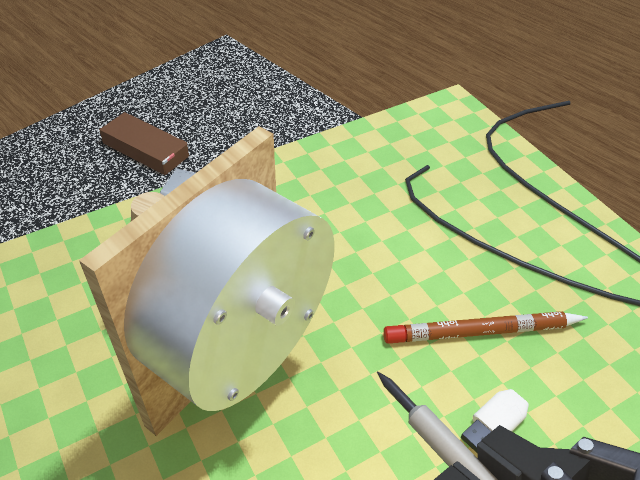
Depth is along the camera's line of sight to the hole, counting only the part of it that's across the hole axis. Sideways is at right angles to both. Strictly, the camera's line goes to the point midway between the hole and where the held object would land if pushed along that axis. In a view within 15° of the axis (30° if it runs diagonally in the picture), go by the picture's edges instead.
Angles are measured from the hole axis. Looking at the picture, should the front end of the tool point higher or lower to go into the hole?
lower
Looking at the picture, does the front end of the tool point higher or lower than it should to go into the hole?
higher
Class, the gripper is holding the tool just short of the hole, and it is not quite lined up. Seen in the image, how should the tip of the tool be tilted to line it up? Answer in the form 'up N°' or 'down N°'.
down 13°
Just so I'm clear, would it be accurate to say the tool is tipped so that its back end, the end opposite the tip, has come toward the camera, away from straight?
Yes
